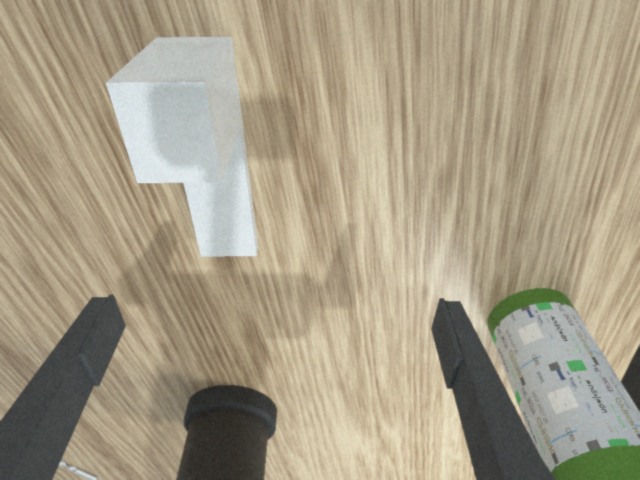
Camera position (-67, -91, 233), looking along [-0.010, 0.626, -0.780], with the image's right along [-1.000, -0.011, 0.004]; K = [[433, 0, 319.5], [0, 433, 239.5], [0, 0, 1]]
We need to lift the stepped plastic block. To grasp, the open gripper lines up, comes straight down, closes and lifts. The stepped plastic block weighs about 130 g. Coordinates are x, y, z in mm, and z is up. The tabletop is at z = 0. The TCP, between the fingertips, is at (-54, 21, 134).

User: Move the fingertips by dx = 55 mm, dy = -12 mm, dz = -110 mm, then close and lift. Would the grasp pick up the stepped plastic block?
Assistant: Yes.

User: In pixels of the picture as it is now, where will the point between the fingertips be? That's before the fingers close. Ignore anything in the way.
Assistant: (186, 135)

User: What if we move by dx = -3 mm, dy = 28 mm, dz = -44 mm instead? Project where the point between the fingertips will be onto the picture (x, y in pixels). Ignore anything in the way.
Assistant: (295, 281)

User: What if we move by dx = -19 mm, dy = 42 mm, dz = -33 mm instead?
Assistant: (328, 319)

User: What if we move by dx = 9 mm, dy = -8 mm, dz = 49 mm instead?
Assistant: (223, 442)
